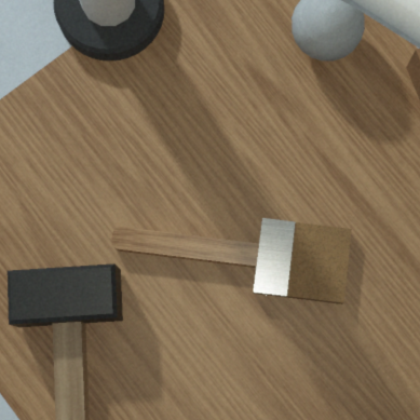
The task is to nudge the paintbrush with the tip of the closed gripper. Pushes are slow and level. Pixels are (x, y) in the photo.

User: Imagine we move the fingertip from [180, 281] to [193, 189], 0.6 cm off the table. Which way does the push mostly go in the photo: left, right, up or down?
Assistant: up

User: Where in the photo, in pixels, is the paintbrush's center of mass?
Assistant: [259, 256]

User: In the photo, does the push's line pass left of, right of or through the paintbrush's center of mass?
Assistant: Left of it

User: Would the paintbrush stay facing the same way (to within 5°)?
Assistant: No.
